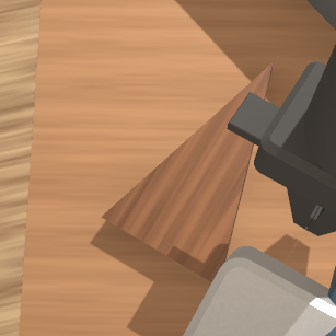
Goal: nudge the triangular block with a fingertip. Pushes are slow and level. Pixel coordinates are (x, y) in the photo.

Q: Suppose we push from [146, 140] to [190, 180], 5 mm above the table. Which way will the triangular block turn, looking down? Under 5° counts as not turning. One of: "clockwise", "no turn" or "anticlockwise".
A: no turn
